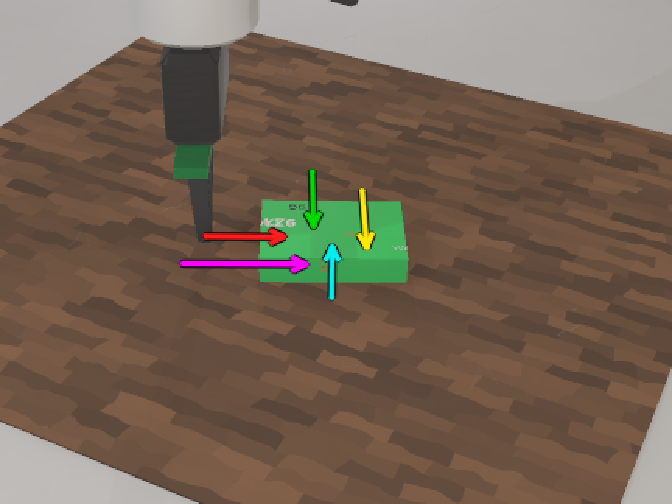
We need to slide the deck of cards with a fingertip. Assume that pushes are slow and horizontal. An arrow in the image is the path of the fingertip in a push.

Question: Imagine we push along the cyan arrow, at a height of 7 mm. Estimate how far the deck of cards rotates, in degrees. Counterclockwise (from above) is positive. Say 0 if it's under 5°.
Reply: 0
